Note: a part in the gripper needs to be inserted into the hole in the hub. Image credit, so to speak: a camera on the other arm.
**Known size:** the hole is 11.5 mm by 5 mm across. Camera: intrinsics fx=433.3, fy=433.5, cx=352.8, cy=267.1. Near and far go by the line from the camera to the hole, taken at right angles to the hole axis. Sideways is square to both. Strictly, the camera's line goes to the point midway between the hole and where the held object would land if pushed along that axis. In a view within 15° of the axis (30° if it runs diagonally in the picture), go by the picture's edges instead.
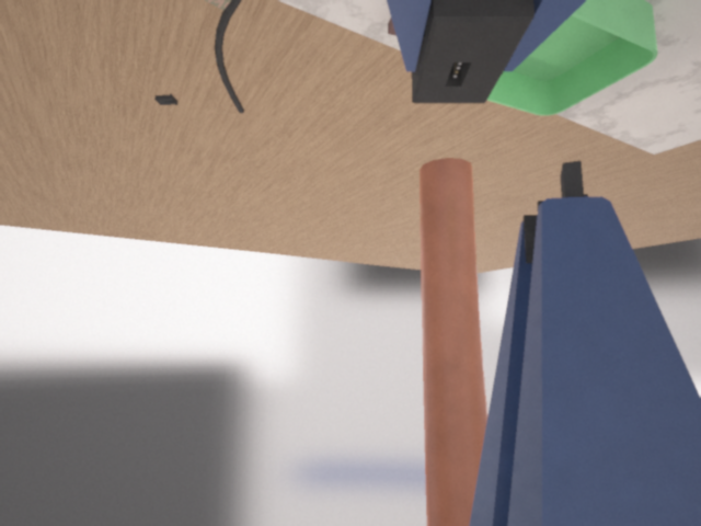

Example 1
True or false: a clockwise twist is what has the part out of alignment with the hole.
False
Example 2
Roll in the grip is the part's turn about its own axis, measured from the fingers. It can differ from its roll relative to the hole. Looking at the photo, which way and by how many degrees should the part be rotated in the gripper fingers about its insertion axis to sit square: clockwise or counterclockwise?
clockwise, 16°
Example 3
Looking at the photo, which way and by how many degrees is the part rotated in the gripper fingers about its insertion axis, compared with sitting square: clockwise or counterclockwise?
counterclockwise, 16°
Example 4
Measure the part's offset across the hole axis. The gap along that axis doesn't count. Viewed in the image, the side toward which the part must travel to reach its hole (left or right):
Left
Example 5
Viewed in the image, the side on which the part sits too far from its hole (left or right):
Right
